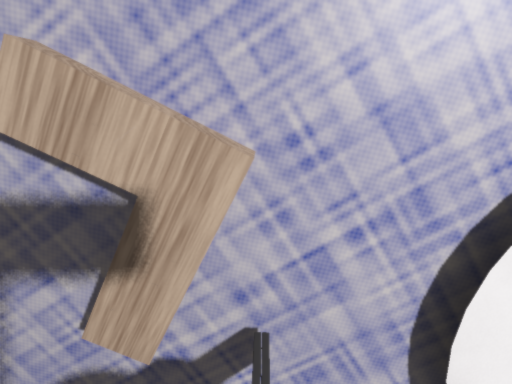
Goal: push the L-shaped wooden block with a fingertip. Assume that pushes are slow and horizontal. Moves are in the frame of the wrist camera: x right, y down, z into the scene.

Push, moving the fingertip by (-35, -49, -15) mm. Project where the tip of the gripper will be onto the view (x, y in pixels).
(170, 238)

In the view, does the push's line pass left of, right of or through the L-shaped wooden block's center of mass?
Through it

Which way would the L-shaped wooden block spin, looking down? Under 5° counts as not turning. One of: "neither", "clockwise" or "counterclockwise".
neither

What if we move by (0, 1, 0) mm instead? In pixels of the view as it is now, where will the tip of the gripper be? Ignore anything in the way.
(261, 351)

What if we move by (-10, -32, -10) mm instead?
(236, 280)
